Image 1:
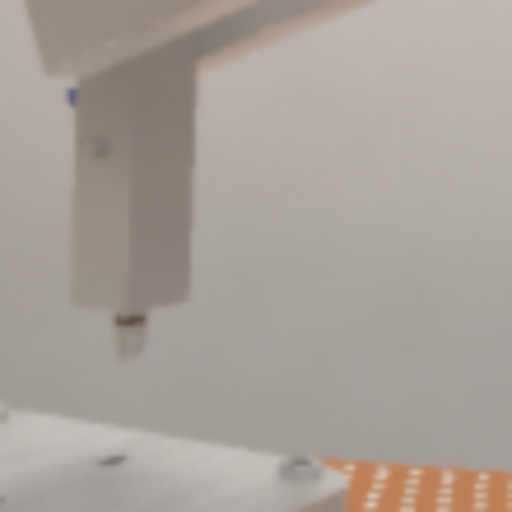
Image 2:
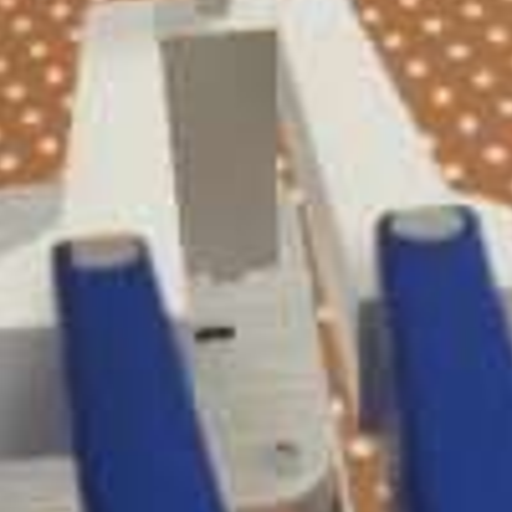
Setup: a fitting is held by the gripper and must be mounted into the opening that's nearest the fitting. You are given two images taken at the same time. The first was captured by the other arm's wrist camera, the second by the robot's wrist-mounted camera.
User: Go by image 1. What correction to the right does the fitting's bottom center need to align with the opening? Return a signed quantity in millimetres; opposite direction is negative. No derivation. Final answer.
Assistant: -1.6
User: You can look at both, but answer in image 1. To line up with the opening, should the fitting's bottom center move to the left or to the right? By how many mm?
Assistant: 1.6 mm left
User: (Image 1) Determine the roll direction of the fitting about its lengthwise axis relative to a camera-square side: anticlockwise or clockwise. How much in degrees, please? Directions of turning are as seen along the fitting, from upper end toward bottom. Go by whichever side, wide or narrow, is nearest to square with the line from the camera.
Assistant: Unclear from this view: probably between 71° clockwise and 19° clockwise. I'd look again from closer, or from another side.
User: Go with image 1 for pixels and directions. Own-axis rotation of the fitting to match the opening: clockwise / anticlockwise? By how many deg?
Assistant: Can't tell exactly from this view: somewhere between 17° clockwise and 19° anticlockwise. A closer look or another angle would help.
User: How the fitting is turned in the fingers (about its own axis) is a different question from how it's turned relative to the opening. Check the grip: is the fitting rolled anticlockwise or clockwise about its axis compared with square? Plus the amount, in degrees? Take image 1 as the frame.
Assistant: Unclear from this view: probably between 23° clockwise and 13° anticlockwise. A closer look or another angle would help.
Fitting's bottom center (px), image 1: (129, 359)
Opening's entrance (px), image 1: (111, 459)
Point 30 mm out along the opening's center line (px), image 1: (115, 154)
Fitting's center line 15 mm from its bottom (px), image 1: (133, 207)
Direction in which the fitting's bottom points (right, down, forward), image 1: [-0.04, 0.98, 0.18]
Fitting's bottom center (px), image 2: (226, 281)
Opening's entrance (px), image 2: (214, 332)
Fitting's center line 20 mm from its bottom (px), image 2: (220, 156)
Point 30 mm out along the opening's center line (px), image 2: (196, 154)
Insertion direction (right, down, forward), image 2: [0.17, 0.65, 0.74]
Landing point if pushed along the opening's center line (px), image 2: (231, 335)
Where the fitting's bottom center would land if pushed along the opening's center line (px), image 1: (127, 456)
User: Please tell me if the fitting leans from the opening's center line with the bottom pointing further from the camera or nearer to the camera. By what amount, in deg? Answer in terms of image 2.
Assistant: 0°
